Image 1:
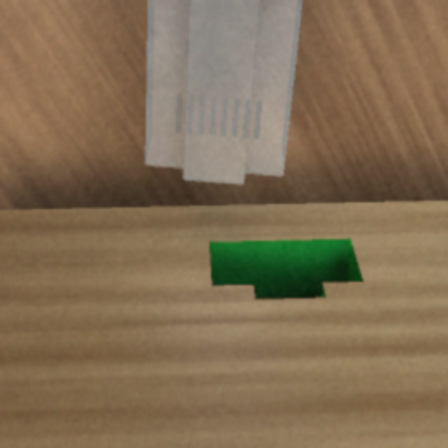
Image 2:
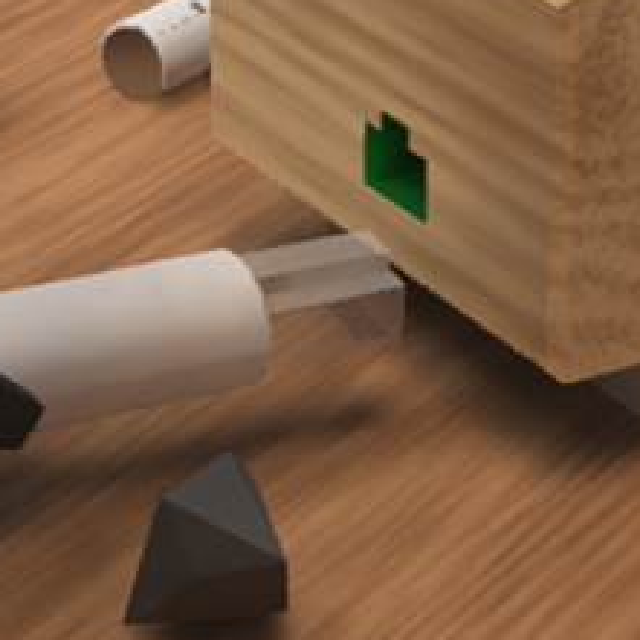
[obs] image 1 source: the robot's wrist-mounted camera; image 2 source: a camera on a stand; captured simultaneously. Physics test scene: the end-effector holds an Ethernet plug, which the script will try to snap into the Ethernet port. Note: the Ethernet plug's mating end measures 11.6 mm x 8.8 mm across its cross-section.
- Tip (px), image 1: (215, 156)
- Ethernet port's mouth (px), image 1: (284, 261)
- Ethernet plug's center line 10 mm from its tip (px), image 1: (223, 39)
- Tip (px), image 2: (378, 287)
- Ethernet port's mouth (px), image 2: (394, 171)
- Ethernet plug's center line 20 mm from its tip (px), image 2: (196, 325)
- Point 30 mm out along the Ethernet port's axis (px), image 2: (130, 233)
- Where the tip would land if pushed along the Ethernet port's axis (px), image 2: (420, 277)
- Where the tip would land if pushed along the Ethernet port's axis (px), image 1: (216, 208)

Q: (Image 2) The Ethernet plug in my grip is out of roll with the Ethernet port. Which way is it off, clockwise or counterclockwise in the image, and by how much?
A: Clockwise, by 4°.

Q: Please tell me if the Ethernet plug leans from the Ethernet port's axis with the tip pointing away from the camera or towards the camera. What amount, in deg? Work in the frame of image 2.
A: 4° towards

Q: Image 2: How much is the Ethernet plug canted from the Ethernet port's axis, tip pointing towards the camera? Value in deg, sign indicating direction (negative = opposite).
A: 4

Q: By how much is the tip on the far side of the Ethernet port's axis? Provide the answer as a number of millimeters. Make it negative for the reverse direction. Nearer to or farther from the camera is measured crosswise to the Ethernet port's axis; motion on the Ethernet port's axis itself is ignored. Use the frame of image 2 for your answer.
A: 0

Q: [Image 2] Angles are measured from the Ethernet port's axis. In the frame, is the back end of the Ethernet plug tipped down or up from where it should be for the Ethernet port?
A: up

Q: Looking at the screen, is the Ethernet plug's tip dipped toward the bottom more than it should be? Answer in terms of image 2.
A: Yes

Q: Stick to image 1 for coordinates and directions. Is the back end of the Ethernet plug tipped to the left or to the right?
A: right

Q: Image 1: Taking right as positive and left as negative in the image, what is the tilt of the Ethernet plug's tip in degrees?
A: -4°
